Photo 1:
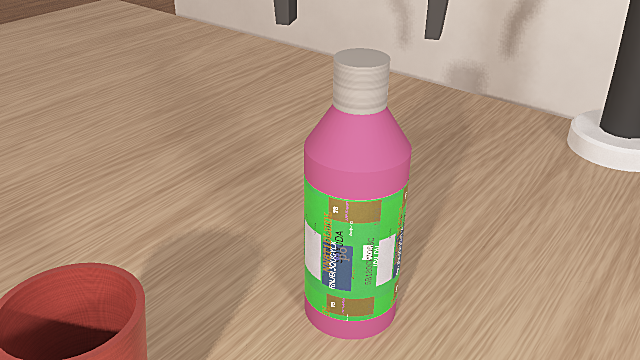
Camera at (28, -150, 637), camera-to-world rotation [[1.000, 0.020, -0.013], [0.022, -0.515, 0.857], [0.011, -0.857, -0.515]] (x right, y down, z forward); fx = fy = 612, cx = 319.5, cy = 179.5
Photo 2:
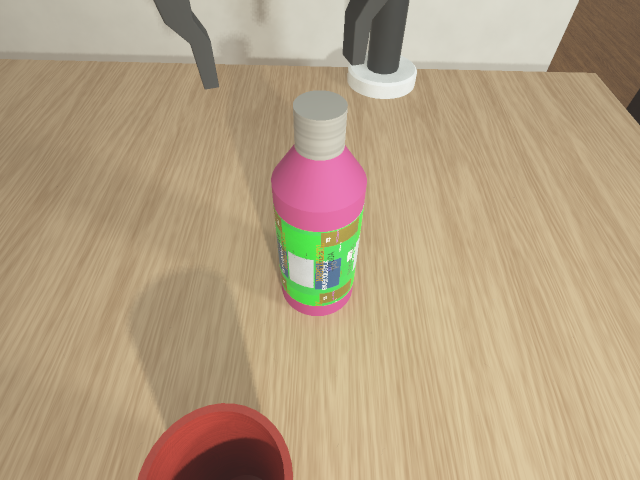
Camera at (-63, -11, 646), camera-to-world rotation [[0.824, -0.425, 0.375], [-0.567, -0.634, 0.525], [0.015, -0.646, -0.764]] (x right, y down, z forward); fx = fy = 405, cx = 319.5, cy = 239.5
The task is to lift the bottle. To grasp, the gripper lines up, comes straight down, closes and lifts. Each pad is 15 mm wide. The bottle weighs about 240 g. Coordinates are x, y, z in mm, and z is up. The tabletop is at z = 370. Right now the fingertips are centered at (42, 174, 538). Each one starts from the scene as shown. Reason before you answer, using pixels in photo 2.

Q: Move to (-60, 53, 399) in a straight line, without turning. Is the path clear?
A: Path of the gripper's tip: (284, 69) to (253, 453)
Height above the table: 168 mm to 29 mm
After 42 mm, a finger hits the bottle at (342, 137).
Answer: No.

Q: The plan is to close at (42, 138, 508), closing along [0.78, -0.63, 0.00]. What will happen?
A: Open fingertips: (254, 146) and (386, 153)
Their height above the table: 138 mm
Way in: clear.
The fingers overlap it by 26 mm from their tips.
Width at the pads: 27 mm
Once gripped, the pads press on it head-on.
Weight: about 240 g
Center of mass: (318, 229), 3 mm horizontally from the middle of where it's gripped
The pads can hold that.
Answer: It's held firmly, and lifts cleanly.
